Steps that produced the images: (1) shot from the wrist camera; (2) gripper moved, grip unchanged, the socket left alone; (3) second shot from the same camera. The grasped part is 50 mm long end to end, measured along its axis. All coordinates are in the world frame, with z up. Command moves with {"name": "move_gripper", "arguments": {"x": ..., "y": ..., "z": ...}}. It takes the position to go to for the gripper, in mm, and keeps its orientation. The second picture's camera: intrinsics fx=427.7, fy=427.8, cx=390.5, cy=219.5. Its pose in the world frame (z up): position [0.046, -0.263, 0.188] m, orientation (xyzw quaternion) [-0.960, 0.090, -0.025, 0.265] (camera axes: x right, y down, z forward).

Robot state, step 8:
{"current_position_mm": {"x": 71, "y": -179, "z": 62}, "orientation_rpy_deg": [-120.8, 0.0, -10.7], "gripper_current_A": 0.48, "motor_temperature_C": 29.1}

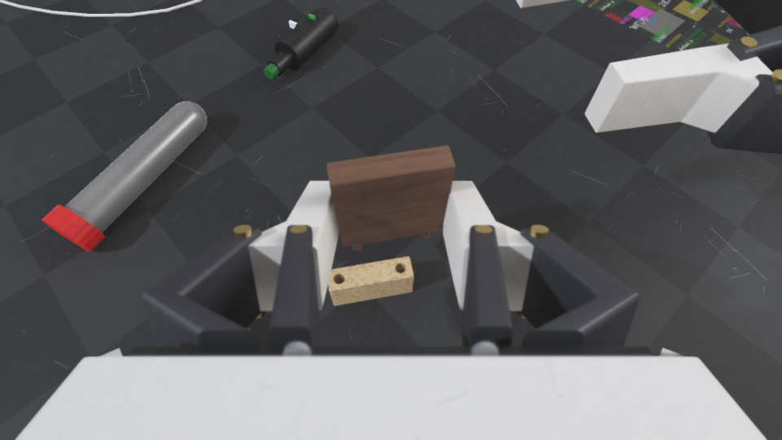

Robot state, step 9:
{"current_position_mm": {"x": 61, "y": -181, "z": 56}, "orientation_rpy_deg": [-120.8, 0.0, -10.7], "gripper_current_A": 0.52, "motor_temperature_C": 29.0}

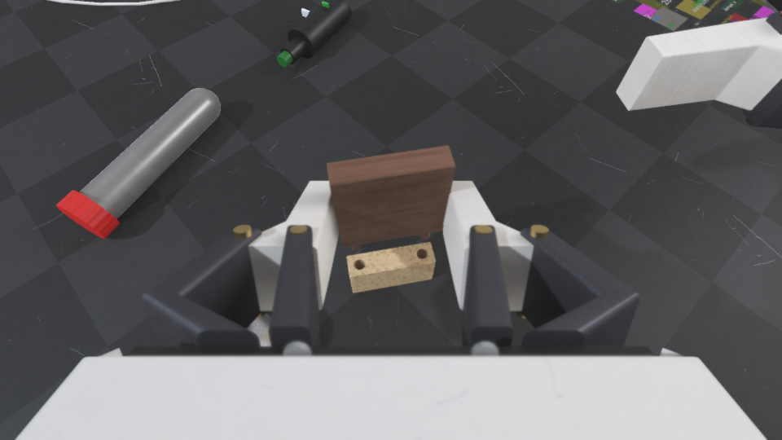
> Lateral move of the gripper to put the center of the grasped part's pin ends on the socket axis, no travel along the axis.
{"name": "move_gripper", "arguments": {"x": 61, "y": -181, "z": 56}}

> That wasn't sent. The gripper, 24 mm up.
{"name": "move_gripper", "arguments": {"x": 61, "y": -181, "z": 80}}

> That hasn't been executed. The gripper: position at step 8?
{"x": 71, "y": -179, "z": 62}
